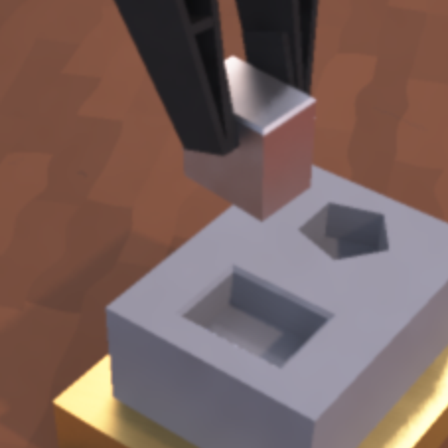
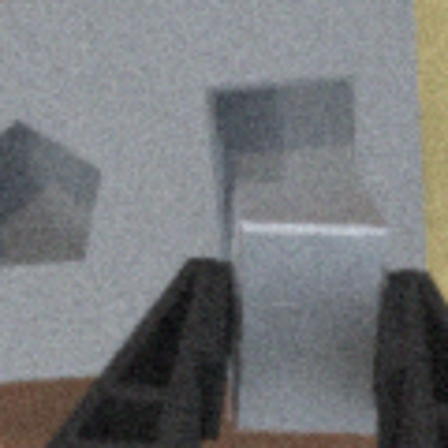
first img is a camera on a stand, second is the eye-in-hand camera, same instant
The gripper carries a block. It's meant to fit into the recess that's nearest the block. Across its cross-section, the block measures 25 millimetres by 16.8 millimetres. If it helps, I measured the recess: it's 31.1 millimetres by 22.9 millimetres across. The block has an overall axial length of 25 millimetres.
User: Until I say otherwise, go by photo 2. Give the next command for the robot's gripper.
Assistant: Swing the block's back end 4° to the left, pivoting on its leading end. Roll it 7° anticlockwise, as seen from its back end. Move the block 5 mm toward the top of the picture. Then push it straight in.
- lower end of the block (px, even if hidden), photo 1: [246, 183]
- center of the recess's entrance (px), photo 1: [255, 314]
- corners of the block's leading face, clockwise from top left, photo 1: [189, 177], [233, 148], [305, 190], [261, 221]
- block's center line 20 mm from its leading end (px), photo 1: [247, 110]
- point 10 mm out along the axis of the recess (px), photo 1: [257, 284]
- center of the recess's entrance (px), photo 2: [289, 180]
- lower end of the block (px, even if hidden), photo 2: [293, 272]
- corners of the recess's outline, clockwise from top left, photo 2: [212, 93], [352, 81], [363, 263], [230, 273]
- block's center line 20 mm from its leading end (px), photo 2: [305, 320]
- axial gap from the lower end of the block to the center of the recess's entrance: 38 mm
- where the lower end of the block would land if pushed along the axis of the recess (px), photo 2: [292, 208]
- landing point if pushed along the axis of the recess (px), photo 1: [240, 306]

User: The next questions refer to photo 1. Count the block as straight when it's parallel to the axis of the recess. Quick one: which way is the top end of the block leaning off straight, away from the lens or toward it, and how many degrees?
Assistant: Toward the lens, 3°

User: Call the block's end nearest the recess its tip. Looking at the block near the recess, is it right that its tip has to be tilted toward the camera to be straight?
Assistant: Yes
